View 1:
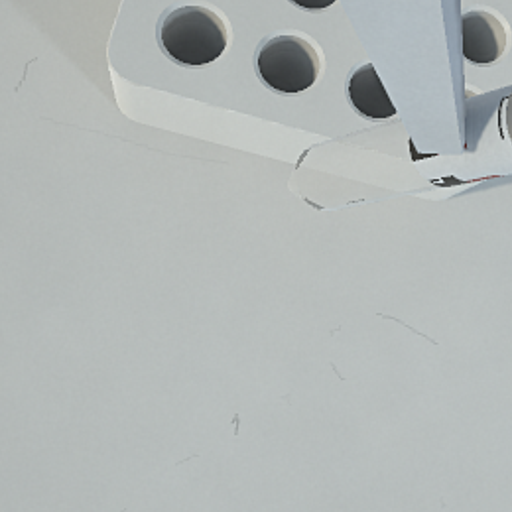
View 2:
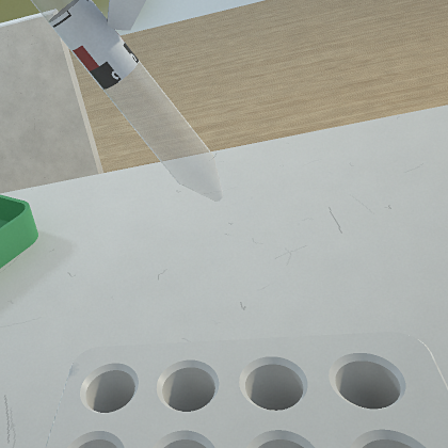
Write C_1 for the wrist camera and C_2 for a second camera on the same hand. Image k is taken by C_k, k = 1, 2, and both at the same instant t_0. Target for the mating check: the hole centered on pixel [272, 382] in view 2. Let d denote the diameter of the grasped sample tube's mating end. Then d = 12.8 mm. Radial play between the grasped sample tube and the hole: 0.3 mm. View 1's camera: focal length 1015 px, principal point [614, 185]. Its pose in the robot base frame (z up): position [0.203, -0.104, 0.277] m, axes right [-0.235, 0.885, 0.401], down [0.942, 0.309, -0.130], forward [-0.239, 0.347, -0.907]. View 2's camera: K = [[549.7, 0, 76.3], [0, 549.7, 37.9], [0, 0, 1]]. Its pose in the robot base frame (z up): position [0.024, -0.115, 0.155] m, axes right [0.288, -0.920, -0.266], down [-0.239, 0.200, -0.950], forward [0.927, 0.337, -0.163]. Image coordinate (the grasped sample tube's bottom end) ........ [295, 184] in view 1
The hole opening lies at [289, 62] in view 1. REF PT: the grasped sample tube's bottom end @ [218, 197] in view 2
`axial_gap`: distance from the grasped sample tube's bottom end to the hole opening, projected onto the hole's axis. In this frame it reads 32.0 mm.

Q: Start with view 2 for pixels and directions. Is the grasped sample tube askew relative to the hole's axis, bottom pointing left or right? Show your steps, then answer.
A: Bottom at [218, 197]
50 mm back along its center line: [112, 64]
If it were straight, that would be at [177, 31]
The difference has a component of 70.1 px left
At about 3.67 px/mm, that's 70.1 / 3.67 = 19.1 mm
Its tail end leans asin(19.1 / 50) = 22° that way, so its bottom points right
So: Right
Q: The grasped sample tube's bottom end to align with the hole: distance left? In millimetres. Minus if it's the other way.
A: -2.2
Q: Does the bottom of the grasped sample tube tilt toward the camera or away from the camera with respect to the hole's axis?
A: Away
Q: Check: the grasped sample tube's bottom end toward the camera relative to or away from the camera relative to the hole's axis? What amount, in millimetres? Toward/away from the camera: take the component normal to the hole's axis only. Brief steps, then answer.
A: View 2: bottom at [218, 197], hole at [272, 382]
View 1: bottom at [295, 184], hole at [289, 62]
Let g be the gap along the axis, d the offset away from view 2's camera, and s the offset to the right in view 2
s ≈ -2.2 mm
In view 2 it looks 45.4 mm out along the axis: 0.72 g + 0.69 d + 0.01 s = 45.4
In view 1 it looks -21.0 mm out along the axis: 0.26 g - 0.93 d - 0.24 s = -21.0
Solving: g = 32.3 mm, d = 32.2 mm
So: Away, 32.2 mm
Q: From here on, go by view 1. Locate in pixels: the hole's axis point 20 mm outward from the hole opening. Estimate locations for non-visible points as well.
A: [300, 39]
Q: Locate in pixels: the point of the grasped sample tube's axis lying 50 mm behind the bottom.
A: [455, 144]
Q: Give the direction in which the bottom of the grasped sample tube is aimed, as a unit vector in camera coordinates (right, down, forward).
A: [-0.72, 0.13, 0.68]
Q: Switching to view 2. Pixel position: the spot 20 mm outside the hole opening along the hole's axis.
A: [254, 309]
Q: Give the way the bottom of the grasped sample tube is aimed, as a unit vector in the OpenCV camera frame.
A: [0.62, 0.77, 0.15]
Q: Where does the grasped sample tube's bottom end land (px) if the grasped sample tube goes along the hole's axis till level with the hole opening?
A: [242, 295]
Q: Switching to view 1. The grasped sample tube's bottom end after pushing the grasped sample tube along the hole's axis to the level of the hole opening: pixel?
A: [278, 203]
